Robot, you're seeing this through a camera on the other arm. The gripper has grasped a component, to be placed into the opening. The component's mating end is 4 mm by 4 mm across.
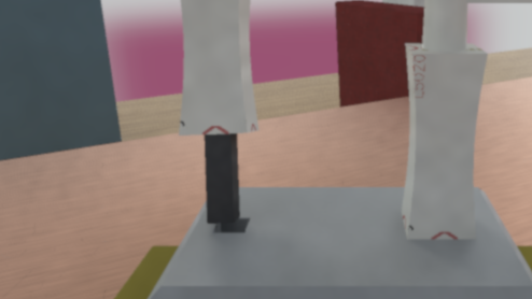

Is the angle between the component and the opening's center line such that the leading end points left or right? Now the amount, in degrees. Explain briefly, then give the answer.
Leading end at [223, 220]
30 mm back along its center line: [217, 21]
If it were straight, that would be at [212, 19]
The difference has a component of 5.0 px right
At about 7.14 px/mm, that's 5.0 / 7.14 = 0.7 mm
Its rear end leans asin(0.7 / 30) = 1° that way, so its leading end points left
=> Left, 1 degree

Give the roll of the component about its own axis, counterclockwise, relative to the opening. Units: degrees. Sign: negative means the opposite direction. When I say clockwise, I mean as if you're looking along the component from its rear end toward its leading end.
-1

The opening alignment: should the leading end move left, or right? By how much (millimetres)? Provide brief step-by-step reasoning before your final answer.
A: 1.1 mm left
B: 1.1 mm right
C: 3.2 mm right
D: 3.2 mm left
Leading end at [223, 220], opening at [231, 225]
Gap along the axis ≈ 0.7 mm
Pushed straight in, it lands at [224, 225]
Its miss has a component of 7.7 px left
Scale that way ≈ 6.86 px/mm
Offset = 7.7 / 6.86 = 1.1 mm
=> B

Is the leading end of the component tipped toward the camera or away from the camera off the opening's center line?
Toward

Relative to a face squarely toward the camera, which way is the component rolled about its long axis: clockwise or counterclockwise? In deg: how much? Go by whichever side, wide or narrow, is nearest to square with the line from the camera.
Clockwise, 15 degrees
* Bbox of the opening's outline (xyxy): [213, 218, 249, 232]
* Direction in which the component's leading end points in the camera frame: [0.04, 1.00, -0.03]
